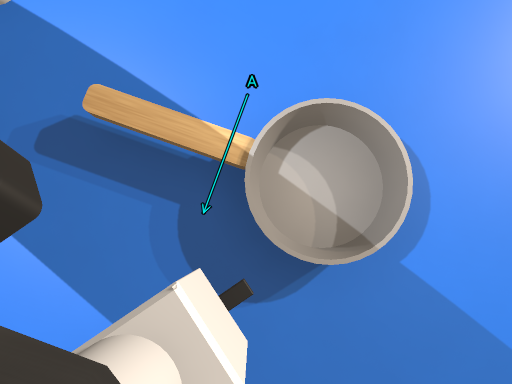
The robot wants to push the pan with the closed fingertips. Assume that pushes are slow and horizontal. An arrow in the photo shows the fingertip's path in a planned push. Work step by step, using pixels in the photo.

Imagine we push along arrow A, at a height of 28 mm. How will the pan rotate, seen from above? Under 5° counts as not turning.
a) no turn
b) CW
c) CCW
Center of mass: (307, 178)
Path: (247, 94) to (203, 212)
Looking along the push, its line passes 63 mm right of the center of mass.
Pushing on the right turns it counterclockwise.
Answer: c
